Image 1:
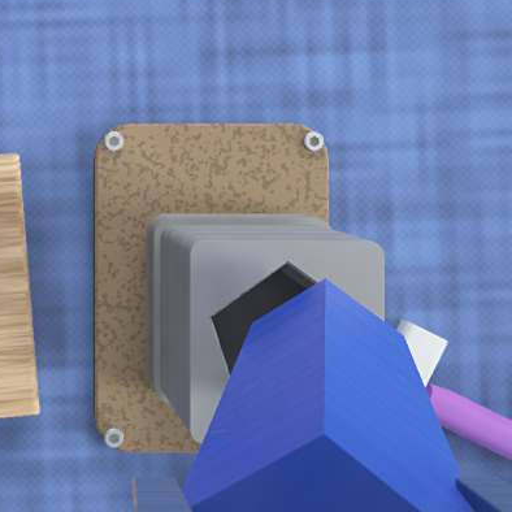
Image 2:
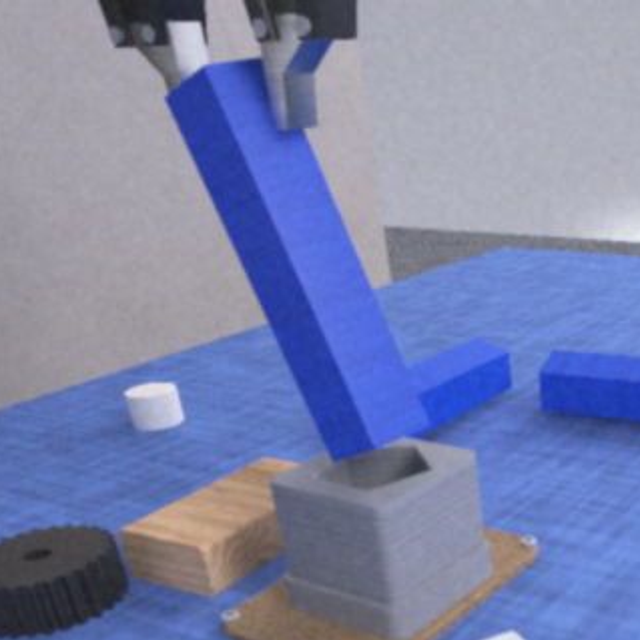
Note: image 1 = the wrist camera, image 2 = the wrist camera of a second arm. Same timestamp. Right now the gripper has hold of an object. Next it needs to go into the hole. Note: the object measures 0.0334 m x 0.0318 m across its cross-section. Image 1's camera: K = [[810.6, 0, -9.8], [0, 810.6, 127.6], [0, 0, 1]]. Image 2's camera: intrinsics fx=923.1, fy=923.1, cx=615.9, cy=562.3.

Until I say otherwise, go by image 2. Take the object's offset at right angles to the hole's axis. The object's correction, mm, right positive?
-4 mm

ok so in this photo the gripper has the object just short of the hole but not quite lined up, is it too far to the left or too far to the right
too far to the right

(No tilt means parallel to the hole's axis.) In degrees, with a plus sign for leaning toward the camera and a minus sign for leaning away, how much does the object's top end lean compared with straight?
-17°

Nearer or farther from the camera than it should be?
nearer

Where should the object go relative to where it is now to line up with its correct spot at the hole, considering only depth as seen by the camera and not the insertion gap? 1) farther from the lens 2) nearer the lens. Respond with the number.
1

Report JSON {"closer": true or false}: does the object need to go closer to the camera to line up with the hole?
{"closer": false}

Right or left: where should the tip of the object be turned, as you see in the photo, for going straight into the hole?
left

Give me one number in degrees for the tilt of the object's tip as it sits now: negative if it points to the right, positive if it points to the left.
-15°

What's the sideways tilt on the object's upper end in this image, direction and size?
Left, 15°
